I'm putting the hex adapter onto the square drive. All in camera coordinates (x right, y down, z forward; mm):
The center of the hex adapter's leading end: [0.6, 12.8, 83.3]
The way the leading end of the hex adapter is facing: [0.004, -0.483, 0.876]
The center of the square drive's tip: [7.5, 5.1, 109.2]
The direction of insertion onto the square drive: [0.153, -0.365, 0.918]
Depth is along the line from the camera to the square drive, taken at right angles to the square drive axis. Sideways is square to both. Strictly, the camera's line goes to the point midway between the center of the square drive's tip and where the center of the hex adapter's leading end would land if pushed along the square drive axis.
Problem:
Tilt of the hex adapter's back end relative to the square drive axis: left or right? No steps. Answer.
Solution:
Right

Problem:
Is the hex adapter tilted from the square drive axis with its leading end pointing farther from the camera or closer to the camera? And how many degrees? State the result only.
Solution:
Closer, 5.4°

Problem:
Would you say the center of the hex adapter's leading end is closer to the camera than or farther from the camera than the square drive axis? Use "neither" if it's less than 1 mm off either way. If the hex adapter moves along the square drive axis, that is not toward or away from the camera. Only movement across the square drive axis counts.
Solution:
Closer

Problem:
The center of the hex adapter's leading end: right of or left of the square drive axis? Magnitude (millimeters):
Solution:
Left, 3 mm
